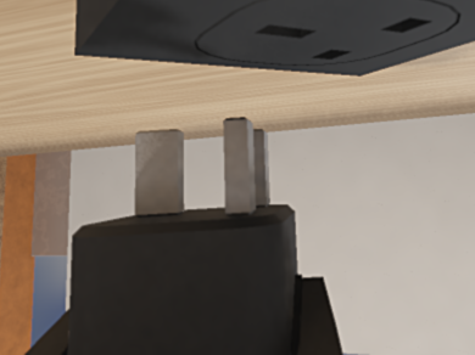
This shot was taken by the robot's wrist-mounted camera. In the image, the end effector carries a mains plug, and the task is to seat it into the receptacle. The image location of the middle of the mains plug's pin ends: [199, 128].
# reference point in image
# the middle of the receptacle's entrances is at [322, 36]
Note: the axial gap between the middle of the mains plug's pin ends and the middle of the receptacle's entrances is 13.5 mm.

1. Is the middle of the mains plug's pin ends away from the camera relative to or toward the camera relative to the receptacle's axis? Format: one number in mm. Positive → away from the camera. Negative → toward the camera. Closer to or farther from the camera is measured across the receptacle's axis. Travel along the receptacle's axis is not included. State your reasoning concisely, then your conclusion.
Tip at [199, 128], receptacle at [322, 36]
Gap along the axis ≈ 13.5 mm
Pushed straight in, it lands at [198, 59]
Its miss has a component of 19.5 px away from the camera
Scale that way ≈ 1.32 px/mm
Offset = 19.5 / 1.32 = 14.8 mm
Final answer: 14.8
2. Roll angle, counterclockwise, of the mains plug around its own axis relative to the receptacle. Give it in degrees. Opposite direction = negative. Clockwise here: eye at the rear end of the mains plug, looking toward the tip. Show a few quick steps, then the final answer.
Across its tip, its midline runs from [139, 131] to [258, 124]
Matched to the receptacle, that would run from [137, 128] to [252, 128]
So it's rolled about 35° counterclockwise
Final answer: 35
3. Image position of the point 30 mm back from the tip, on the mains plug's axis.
[201, 293]
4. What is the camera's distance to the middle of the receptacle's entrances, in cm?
9.2 cm
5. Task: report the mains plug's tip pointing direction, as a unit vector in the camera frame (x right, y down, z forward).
[-0.06, -0.98, 0.20]
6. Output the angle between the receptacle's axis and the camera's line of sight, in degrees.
75°
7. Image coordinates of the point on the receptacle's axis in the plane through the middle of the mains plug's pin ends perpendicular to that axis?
[327, 113]
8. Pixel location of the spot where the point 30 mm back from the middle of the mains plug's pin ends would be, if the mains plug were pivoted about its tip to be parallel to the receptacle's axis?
[201, 293]
